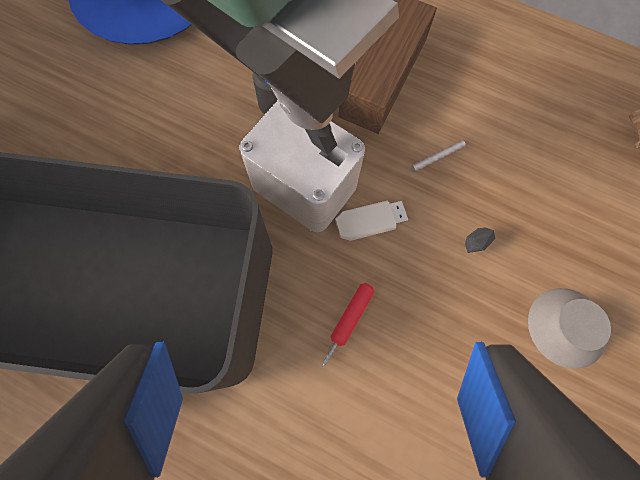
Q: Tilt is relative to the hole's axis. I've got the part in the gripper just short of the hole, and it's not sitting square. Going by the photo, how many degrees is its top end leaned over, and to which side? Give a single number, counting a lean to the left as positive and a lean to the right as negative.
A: 15°
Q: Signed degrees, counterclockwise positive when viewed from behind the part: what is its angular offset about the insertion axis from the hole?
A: -9
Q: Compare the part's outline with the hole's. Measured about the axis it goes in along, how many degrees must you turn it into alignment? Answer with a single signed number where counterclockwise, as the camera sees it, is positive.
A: +9 degrees
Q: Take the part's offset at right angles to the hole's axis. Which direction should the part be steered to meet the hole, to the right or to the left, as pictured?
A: It should be steered to the right.
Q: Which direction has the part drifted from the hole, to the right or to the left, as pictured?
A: It has drifted to the left.
